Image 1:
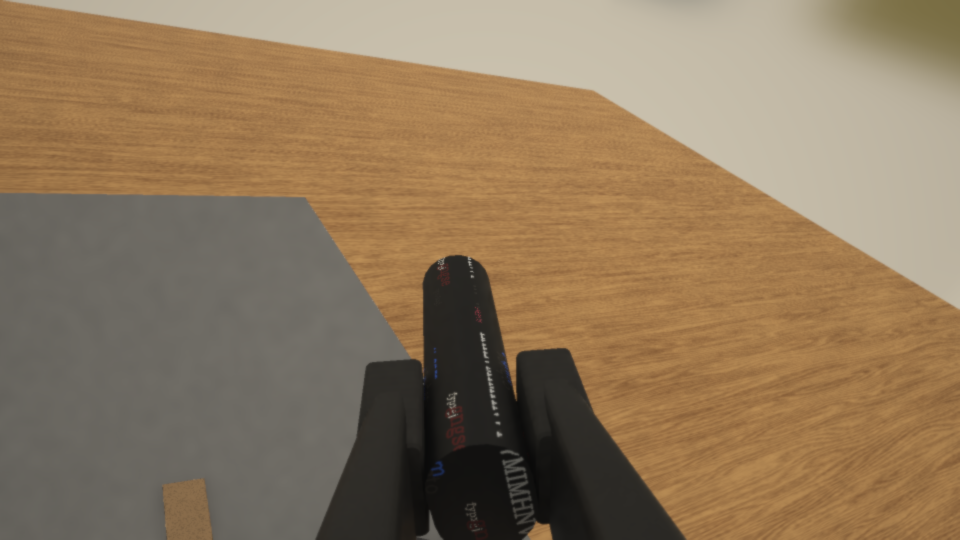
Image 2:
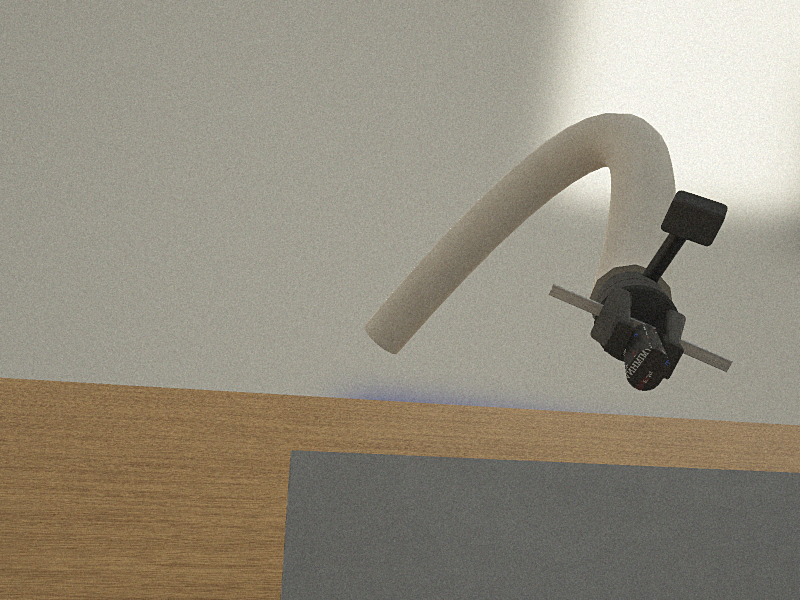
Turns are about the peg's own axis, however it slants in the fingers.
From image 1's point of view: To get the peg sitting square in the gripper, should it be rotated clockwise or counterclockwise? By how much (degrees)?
9° clockwise
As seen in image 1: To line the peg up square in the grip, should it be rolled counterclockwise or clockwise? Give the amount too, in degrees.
9° clockwise
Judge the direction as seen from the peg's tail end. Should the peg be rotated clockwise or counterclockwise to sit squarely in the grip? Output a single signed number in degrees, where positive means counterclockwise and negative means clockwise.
-9
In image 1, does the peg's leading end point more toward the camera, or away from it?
away
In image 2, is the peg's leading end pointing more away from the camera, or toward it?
toward
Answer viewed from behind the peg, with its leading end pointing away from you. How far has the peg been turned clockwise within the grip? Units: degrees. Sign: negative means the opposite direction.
-9
